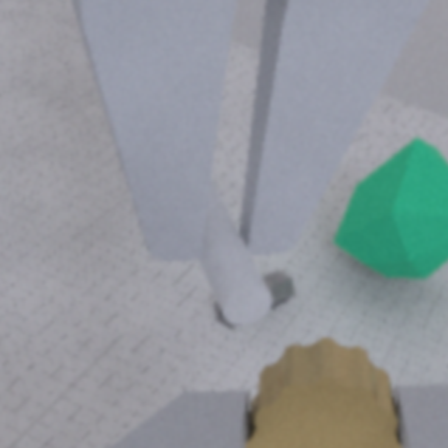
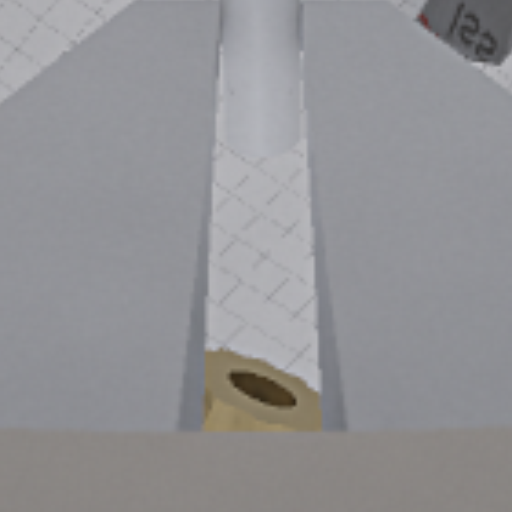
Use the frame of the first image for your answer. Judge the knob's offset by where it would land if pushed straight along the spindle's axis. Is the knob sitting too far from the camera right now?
No
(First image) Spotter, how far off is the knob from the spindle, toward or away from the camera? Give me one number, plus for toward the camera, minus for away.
+7.8 mm
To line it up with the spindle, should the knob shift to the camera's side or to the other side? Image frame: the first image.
the other side
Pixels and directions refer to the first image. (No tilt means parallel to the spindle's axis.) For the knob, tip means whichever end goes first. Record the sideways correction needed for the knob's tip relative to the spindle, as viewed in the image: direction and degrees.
Left, 10°
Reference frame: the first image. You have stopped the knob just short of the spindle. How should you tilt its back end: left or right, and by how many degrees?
Right, 10°
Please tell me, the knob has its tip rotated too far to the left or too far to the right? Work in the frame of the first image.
Too far to the right.
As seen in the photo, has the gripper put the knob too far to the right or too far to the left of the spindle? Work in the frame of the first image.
It has put it too far to the right.
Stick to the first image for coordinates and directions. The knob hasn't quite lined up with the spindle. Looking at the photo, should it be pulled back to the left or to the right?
It should be pulled back to the left.
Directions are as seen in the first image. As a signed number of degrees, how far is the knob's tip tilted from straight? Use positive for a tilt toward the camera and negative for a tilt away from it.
-33°
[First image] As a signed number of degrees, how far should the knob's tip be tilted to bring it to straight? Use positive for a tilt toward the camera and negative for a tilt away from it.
+33°
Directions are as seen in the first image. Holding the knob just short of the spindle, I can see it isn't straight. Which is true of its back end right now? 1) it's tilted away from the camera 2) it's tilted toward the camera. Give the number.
2
